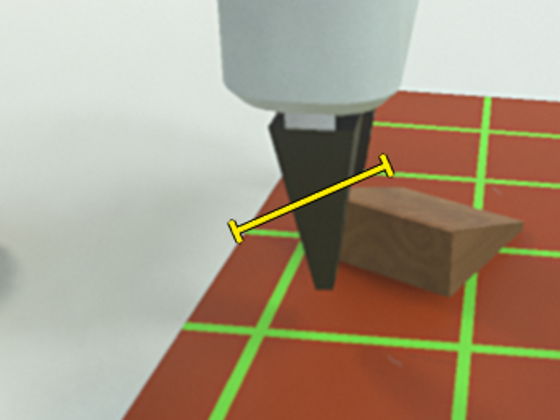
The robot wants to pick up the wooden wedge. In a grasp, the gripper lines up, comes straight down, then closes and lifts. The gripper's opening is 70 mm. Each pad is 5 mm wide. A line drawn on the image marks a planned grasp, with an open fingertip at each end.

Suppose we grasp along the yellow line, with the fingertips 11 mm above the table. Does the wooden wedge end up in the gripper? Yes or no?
No
